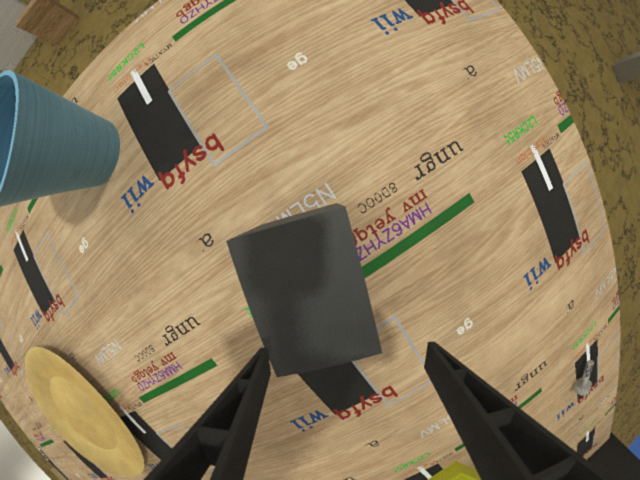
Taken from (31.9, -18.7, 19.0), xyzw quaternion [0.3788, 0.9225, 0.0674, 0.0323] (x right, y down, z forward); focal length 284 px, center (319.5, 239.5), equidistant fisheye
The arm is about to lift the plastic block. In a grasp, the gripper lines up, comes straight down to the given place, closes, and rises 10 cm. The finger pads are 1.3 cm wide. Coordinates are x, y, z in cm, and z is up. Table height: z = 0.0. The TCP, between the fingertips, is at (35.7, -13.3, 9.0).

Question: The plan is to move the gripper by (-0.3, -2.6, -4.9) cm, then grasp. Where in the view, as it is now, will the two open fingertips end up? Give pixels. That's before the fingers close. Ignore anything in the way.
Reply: (254, 281) and (372, 279)

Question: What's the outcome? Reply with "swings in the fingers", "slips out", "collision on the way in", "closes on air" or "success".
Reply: success

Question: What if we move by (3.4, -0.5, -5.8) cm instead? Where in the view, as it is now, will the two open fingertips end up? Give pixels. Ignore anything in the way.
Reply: (244, 337) and (348, 338)

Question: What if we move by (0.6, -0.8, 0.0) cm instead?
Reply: (246, 356) and (404, 353)

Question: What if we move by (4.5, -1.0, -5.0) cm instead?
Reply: (225, 346) and (330, 349)

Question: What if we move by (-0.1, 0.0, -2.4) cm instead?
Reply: (279, 333) and (411, 329)
